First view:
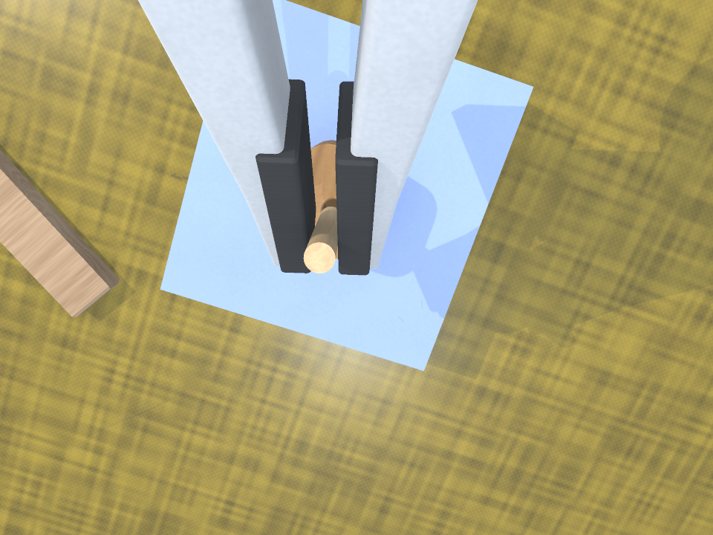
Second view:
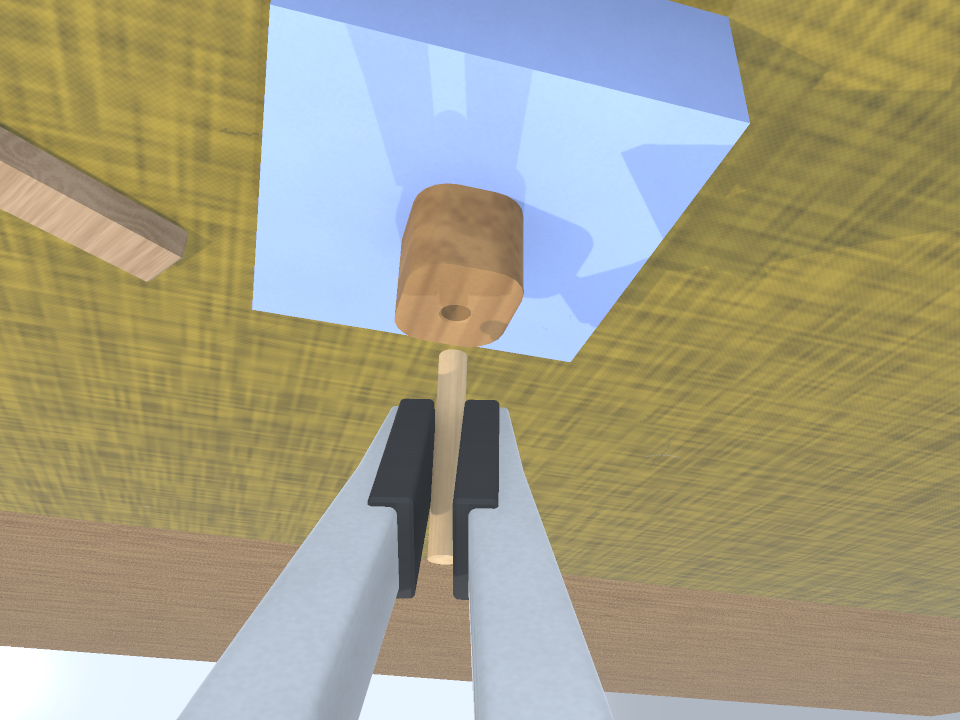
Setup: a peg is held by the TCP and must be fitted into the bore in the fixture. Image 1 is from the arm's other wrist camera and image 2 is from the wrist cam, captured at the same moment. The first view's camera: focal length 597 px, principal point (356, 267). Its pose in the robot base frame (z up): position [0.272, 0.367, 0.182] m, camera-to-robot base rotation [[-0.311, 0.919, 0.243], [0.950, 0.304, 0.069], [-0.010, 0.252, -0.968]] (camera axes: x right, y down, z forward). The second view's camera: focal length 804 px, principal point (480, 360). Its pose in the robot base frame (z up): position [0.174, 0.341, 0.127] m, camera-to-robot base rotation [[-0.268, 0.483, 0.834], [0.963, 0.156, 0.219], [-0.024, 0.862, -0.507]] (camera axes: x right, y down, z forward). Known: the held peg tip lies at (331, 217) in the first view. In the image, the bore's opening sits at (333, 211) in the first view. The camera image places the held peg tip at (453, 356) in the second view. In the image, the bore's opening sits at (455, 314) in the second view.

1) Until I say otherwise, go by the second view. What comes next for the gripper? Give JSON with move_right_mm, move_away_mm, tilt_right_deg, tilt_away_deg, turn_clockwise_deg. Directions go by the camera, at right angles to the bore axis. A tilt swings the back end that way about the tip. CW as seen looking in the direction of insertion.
{"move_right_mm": 0.1, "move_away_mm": 0.0, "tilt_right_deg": 0, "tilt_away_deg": 0, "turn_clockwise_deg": 0}
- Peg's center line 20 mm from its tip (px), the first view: (325, 236)
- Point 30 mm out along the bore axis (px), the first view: (326, 237)
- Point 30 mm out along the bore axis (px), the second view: (448, 466)
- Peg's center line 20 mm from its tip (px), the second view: (448, 460)
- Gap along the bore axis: 9 mm
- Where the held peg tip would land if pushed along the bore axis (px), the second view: (455, 314)
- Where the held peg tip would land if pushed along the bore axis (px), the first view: (333, 211)
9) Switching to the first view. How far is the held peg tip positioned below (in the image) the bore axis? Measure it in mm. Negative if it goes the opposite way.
0
